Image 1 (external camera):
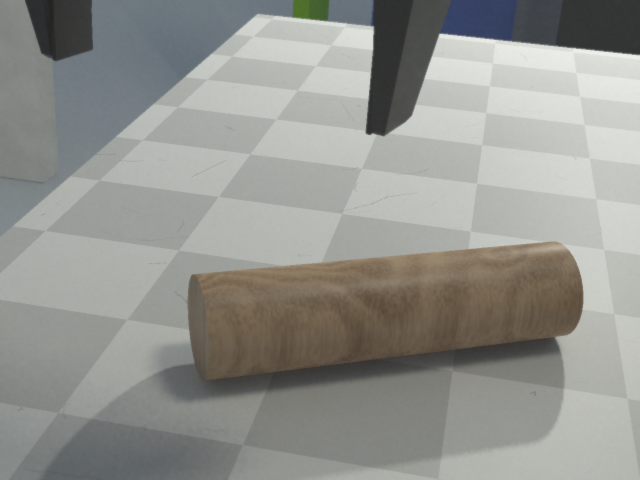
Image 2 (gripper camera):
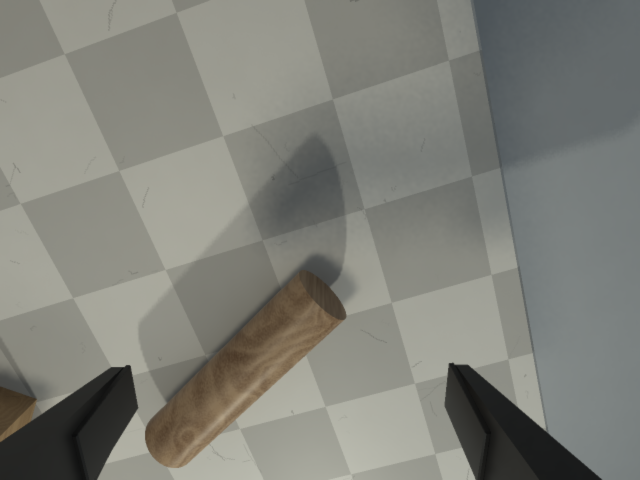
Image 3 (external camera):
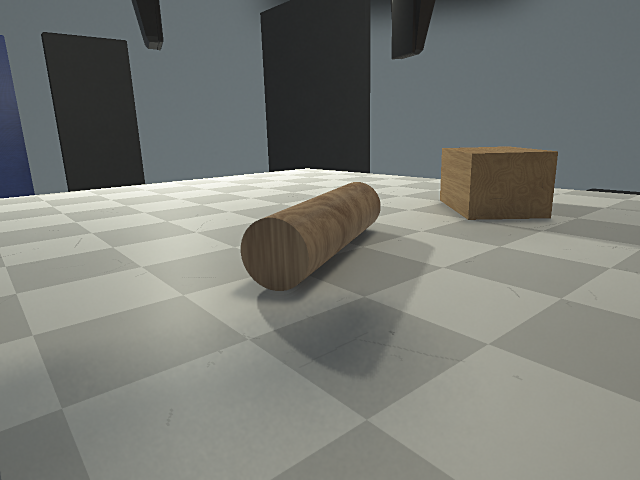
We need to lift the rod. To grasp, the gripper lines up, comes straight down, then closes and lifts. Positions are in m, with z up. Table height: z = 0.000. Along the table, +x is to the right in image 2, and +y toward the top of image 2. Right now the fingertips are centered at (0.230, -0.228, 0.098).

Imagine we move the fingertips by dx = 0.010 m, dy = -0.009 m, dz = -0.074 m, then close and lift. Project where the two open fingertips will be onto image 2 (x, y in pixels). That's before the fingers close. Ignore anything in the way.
(225, 301) and (418, 300)

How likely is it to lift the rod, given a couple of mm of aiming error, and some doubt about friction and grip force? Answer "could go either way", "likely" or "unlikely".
unlikely

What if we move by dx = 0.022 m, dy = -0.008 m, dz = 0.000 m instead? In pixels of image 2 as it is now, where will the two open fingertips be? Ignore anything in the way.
(209, 409) and (514, 407)

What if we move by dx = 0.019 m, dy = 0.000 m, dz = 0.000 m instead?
(197, 386) and (508, 384)

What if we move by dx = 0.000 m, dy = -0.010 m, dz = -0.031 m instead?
(173, 356) and (419, 354)

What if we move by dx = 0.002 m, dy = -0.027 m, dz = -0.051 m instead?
(198, 361) and (409, 359)
